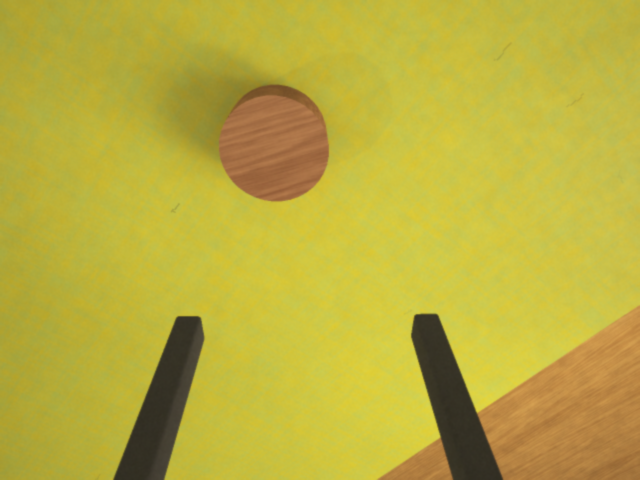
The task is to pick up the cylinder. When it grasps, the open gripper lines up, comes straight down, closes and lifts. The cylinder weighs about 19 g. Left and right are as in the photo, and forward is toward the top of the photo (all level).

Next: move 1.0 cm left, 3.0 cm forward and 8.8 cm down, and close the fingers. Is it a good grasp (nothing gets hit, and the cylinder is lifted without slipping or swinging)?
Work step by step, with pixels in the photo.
Open fingertips: [211, 136] and [354, 136]
Their height above the table: 0.5 cm
Way in: clear.
The fingers overlap it by 1.6 cm from their tips.
Width at the pads: 4.4 cm
Once gripped, the pads press on it head-on.
Weight: about 19 g
Center of mass: [275, 143], 0.2 cm horizontally from the middle of where it's gripped
The pads can hold that.
Answer: Yes.
